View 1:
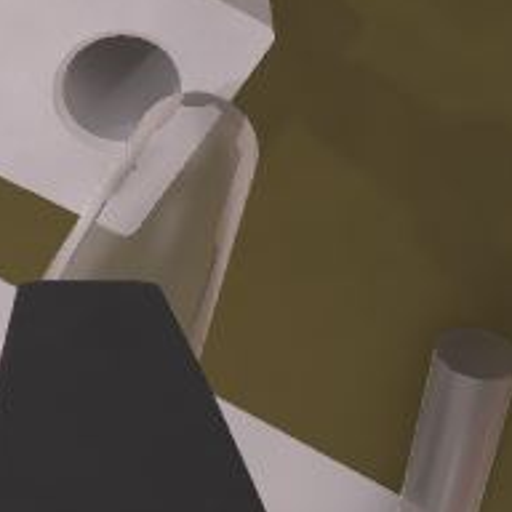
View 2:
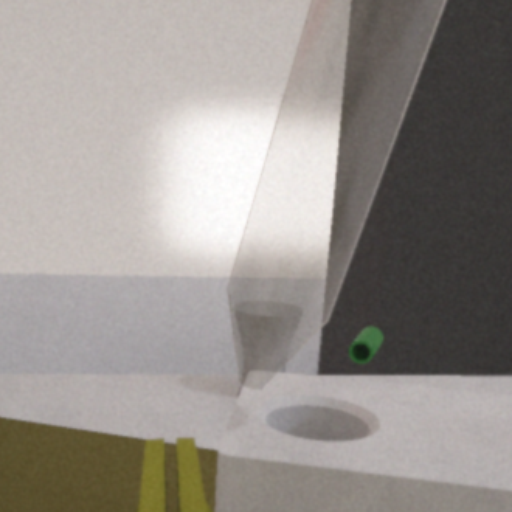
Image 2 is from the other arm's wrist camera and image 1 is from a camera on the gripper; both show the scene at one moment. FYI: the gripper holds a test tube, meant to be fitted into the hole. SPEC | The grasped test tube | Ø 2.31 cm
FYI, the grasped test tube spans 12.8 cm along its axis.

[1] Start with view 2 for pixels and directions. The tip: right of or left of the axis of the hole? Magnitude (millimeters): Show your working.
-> Tip at [251, 383], hole at [317, 416]
Gap along the axis ≈ 9.8 mm
Pushed straight in, it lands at [248, 422]
Its miss has a component of 68.7 px left
Scale that way ≈ 4.26 px/mm
Offset = 68.7 / 4.26 = 16.1 mm
Answer: 16.1 mm left
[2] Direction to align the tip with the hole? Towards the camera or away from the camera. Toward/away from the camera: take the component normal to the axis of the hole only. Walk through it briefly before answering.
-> View 2: tip at [251, 383], hole at [317, 416]
View 1: tip at [209, 118], hole at [121, 94]
Let g be the gap along the axis, d the offset away from view 2's camera, and s the offset to the right in view 2
s ≈ -16.1 mm
In view 2 it looks 5.8 mm out along the axis: 0.93 g + 0.36 d + 0.02 s = 5.8
In view 1 it looks 3.7 mm out along the axis: 0.47 g + 0.81 d - 0.35 s = 3.7
Solving: g = 9.7 mm, d = -8.0 mm
Answer: Away
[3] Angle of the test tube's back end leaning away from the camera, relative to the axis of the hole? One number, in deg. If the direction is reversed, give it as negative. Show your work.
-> If it were straight, the test tube would be seen about 71° from end-on
It's seen about 65° from end-on
Its back end leans 71 - 65 = 6° towards the camera, so its tip points away from the camera
Answer: -6
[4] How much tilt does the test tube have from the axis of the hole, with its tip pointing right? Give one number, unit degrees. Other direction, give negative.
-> -14
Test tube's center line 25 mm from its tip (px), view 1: [191, 159]
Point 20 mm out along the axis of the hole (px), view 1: [116, 142]
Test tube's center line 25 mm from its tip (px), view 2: [283, 283]
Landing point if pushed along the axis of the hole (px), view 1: [208, 95]
